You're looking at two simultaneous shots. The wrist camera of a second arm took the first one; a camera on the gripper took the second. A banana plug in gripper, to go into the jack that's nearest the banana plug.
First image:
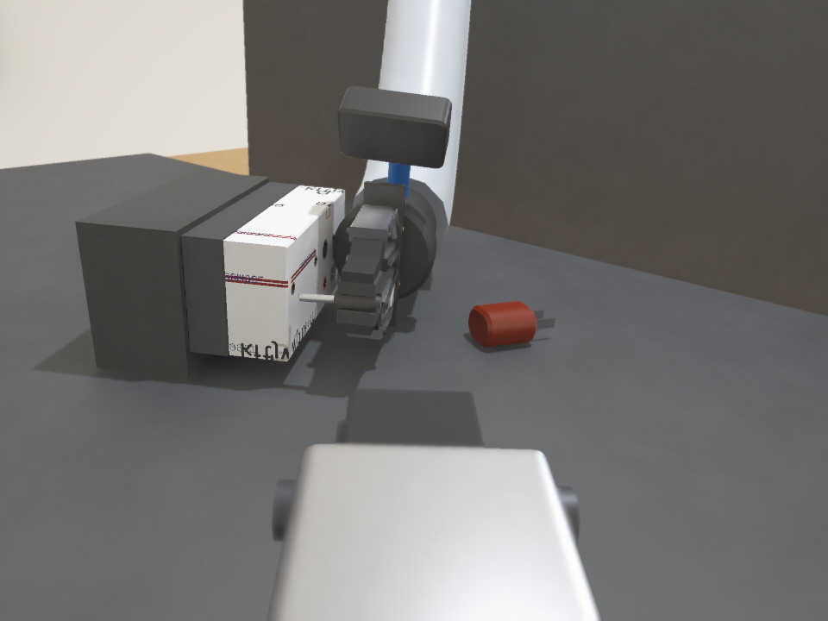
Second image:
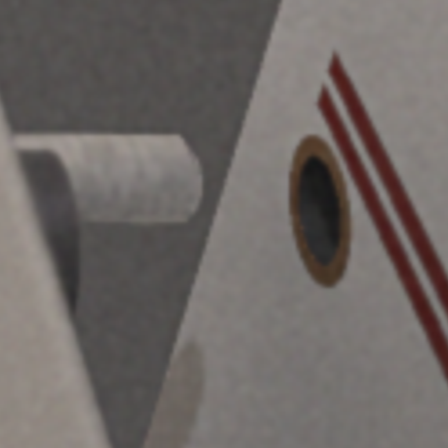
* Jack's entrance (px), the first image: (293,288)
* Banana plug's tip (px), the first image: (298,297)
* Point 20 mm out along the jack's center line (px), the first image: (333,292)
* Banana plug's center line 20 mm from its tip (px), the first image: (339,299)
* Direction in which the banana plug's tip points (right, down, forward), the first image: [-1.00, -0.06, 0.06]
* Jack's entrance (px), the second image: (319,210)
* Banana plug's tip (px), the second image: (189,178)
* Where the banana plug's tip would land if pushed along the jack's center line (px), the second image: (275,180)
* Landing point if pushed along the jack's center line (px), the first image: (290,296)

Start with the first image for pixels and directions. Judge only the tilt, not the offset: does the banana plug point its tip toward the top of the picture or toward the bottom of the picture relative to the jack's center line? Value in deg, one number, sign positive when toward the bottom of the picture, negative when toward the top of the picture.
2

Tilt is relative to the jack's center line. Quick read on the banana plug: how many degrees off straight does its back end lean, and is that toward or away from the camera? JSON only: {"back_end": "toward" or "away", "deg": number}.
{"back_end": "away", "deg": 2}

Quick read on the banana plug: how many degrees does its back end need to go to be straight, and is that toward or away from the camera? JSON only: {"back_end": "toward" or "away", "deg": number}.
{"back_end": "toward", "deg": 2}

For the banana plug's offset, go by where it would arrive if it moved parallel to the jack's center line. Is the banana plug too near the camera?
Yes

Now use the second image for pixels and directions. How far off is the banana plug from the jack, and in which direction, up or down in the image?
1.2 mm up

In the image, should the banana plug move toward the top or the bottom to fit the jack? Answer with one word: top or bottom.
bottom

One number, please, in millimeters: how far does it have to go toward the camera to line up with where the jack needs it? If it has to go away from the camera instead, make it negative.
+4.7 mm
